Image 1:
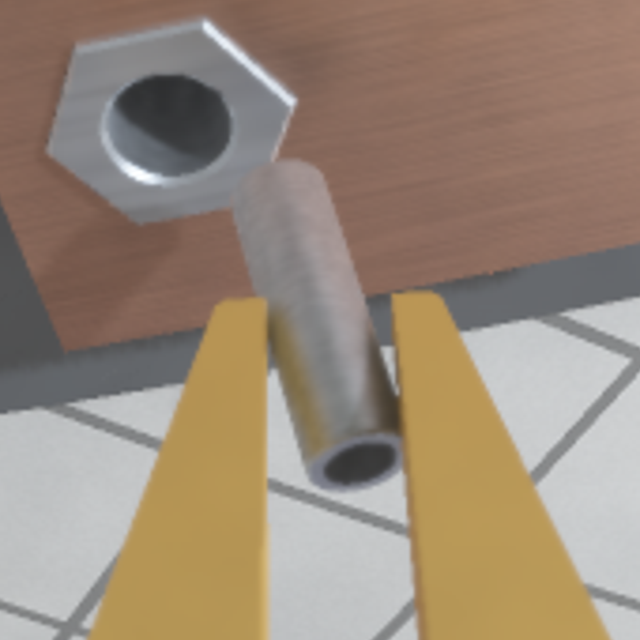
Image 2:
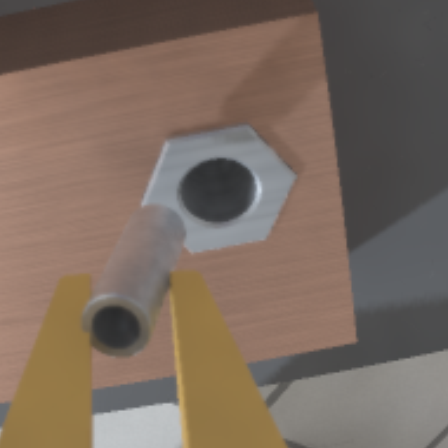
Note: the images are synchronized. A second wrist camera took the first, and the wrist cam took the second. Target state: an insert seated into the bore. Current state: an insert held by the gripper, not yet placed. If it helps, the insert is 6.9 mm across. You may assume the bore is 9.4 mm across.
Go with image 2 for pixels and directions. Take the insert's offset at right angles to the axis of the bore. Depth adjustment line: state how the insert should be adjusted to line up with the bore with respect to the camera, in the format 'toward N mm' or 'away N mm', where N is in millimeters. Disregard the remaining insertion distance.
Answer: away 1.0 mm
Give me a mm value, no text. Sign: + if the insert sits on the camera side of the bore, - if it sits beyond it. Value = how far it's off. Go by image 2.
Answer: 1.0
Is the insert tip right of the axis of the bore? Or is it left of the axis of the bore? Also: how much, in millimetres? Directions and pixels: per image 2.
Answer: left, 7.9 mm
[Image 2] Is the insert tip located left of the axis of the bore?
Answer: yes
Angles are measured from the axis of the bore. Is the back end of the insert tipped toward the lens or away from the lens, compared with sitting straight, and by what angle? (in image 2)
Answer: Toward the lens, 13°
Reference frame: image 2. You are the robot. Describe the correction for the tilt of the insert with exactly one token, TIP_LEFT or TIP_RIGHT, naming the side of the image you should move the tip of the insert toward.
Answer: TIP_LEFT
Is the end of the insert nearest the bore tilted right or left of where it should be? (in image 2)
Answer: right
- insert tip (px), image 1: (277, 193)
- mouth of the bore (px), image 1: (169, 130)
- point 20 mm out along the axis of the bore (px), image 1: (158, 308)
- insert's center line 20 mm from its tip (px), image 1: (348, 424)
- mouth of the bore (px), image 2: (219, 193)
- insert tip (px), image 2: (156, 231)
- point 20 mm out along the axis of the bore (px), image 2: (235, 295)
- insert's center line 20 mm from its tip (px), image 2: (122, 312)
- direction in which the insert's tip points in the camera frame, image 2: [0.17, -0.33, 0.93]
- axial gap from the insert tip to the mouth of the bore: 8.0 mm
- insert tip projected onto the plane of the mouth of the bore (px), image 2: (153, 193)
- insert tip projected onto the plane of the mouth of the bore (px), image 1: (275, 128)
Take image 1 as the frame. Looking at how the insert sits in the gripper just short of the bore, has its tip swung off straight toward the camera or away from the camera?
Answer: Its tip has swung 11° toward the camera.
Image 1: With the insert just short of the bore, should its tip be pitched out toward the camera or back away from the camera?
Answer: Back away from the camera
